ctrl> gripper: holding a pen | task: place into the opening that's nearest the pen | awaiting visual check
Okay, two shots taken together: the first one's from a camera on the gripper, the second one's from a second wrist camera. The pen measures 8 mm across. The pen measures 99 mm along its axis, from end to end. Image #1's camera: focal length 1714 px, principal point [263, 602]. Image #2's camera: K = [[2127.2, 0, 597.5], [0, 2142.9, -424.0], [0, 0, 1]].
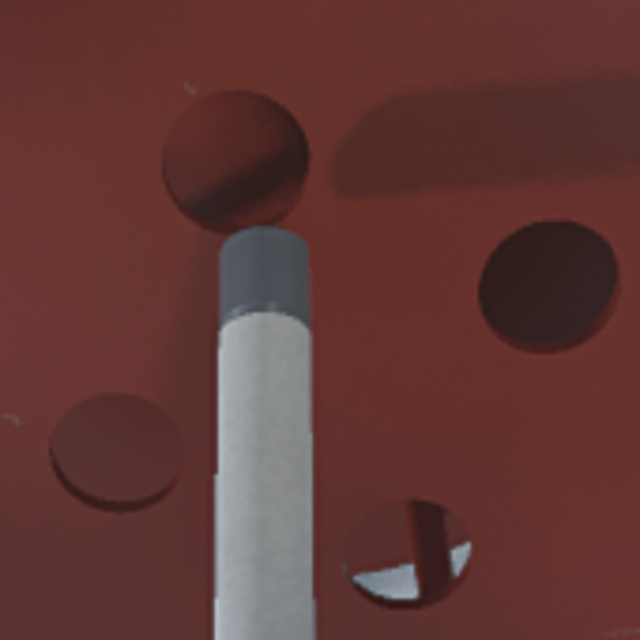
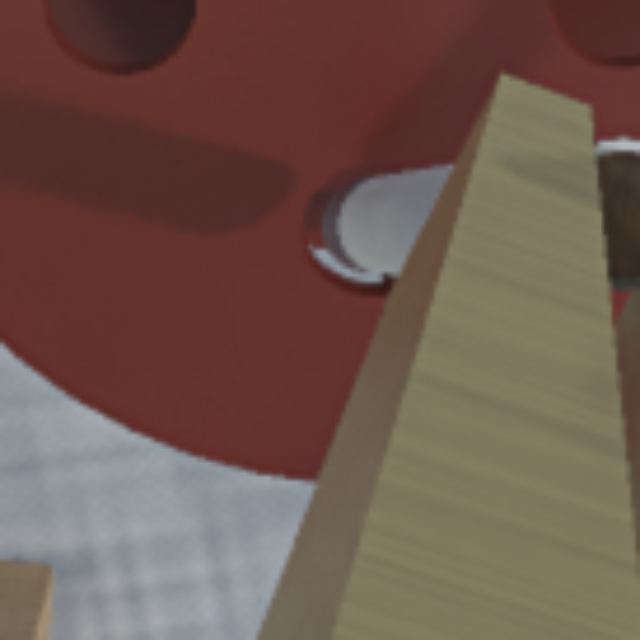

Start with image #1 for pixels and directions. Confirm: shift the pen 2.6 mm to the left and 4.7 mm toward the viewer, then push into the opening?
No. Tilt the pen's back end 32 deg toward the viewer, pivoting on its leading end. Then make that move, and push it straight in.
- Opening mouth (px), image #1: [236, 164]
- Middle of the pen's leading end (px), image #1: [265, 245]
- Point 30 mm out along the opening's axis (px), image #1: [234, 290]
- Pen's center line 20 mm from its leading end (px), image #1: [264, 437]
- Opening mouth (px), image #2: [375, 230]
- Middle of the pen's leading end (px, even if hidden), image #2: [364, 225]
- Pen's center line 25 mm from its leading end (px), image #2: [420, 223]
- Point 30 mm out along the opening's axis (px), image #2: [361, 424]
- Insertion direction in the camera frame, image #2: [-0.06, -0.23, 0.97]
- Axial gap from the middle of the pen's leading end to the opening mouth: 8.4 mm
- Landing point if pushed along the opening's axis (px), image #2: [368, 178]
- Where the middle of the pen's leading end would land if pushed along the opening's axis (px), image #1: [264, 212]
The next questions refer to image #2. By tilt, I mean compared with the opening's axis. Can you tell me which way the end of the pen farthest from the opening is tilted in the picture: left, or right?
Right
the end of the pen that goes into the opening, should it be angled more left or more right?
right
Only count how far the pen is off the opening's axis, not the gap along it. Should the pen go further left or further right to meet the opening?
right
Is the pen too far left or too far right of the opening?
left
